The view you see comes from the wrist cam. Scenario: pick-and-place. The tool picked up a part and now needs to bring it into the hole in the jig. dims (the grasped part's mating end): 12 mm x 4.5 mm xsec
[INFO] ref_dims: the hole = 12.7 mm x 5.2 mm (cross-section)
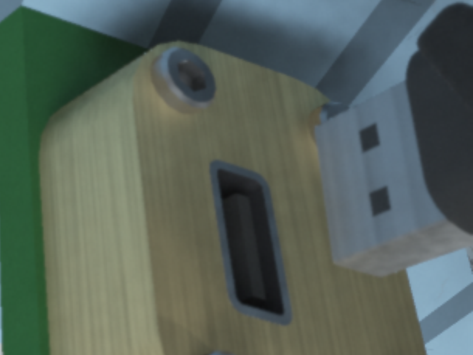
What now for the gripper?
Tilt the part's tail end 6 degrees away from the viewer, pivoting on its tip. Then guide it straight in.
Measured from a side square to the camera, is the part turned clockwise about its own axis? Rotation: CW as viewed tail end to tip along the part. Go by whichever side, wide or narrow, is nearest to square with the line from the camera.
yes
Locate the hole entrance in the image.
(249, 240)
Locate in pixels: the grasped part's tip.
(345, 200)
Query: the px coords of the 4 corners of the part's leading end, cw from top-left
(311, 126), (358, 140), (381, 278), (331, 264)
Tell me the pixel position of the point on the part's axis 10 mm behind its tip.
(445, 157)
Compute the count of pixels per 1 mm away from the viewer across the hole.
7.6
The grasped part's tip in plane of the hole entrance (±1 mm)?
no
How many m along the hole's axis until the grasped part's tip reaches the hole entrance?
0.0104 m
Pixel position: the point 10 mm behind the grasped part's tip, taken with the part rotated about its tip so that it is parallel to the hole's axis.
(454, 154)
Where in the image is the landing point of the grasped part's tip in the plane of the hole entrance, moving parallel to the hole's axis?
(249, 240)
